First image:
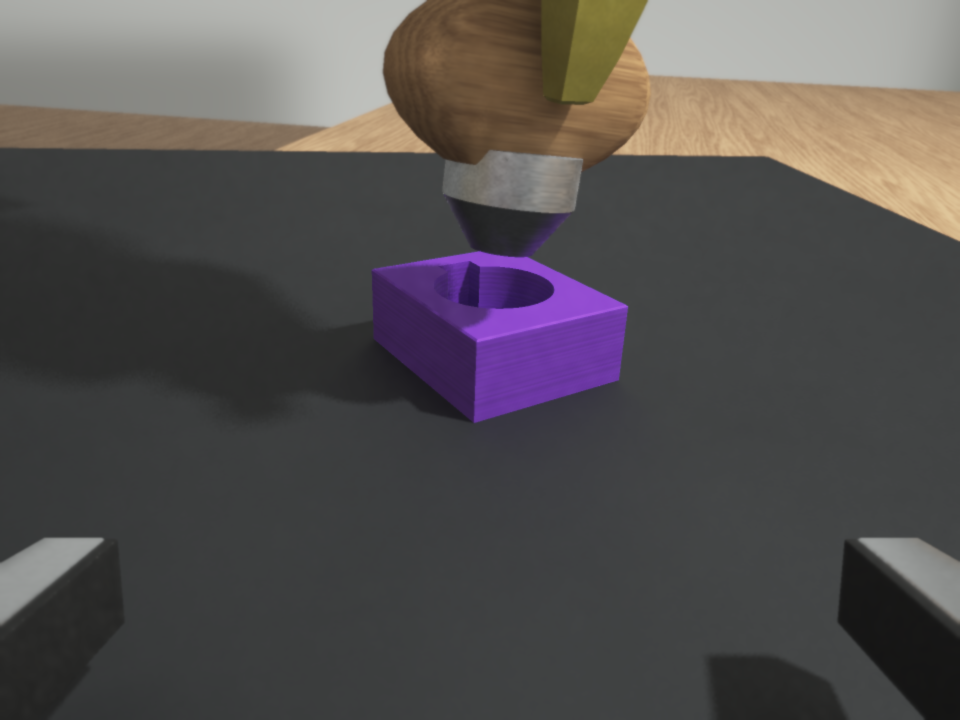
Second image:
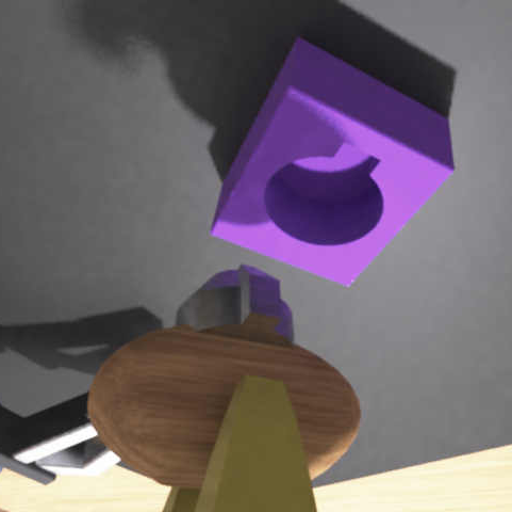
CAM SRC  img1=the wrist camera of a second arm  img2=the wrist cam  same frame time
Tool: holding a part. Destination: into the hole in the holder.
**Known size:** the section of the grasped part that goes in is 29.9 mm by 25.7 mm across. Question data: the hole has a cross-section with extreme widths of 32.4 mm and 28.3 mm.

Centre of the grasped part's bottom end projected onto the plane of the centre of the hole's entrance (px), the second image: x=245, y=236
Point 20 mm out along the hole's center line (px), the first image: x=497, y=201

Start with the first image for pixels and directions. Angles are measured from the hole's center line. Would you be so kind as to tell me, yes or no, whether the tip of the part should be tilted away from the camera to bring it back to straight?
Yes

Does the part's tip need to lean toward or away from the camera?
It needs to lean away from the camera.
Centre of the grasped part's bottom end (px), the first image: x=501, y=249
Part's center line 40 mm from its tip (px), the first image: x=532, y=31
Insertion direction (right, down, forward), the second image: [0.02, -0.79, 0.61]
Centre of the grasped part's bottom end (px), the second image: x=235, y=286
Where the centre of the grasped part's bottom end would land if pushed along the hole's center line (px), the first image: x=497, y=325
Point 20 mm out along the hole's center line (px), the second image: x=318, y=269

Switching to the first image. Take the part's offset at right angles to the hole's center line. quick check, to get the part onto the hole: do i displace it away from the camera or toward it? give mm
away from the camera, 23.2 mm
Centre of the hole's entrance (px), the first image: x=494, y=286
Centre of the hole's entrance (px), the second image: x=324, y=205

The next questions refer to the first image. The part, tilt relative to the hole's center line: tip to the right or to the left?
Left

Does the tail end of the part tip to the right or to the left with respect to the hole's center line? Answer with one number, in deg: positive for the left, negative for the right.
-5
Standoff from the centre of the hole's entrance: 0.0162 m
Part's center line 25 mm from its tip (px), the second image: x=235, y=381

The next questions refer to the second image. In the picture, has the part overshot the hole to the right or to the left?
It has overshot to the left.

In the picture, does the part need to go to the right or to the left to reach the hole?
It needs to go to the right.
